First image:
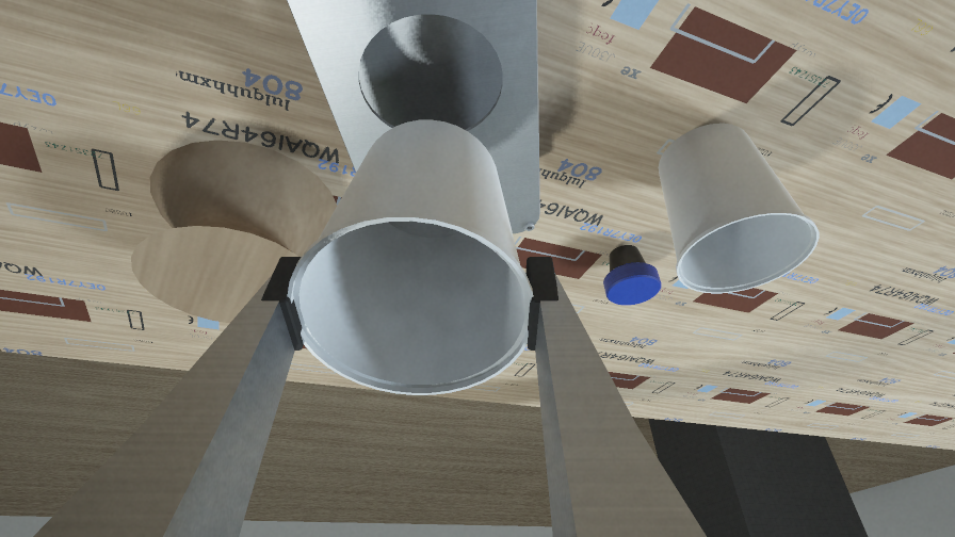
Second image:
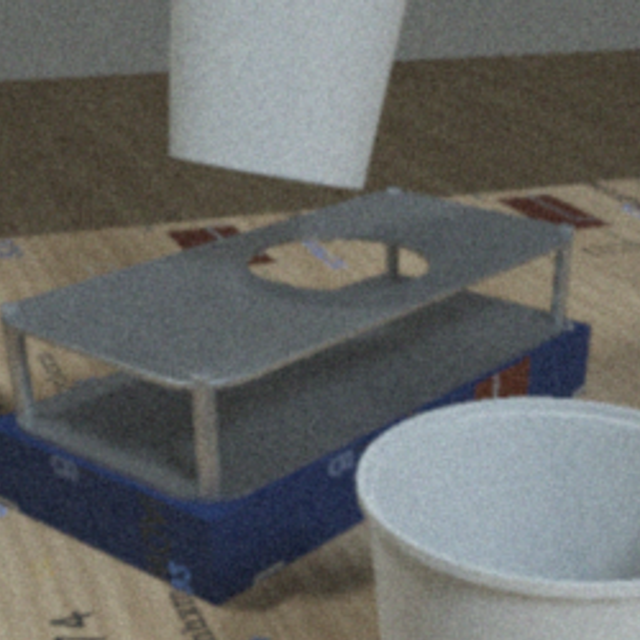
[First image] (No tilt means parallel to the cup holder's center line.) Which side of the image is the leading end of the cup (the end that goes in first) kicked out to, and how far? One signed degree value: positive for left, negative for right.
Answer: -3.9°

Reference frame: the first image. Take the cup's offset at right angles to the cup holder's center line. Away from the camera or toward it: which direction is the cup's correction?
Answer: Toward the camera.

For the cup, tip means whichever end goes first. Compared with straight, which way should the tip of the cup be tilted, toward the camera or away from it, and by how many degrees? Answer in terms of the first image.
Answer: Toward the camera, 14.8°

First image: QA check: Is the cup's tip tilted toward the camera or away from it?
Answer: The tip is tilted 14.8° away from the camera.

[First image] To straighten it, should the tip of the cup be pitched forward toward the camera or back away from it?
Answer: The tip should be pitched forward toward the camera.
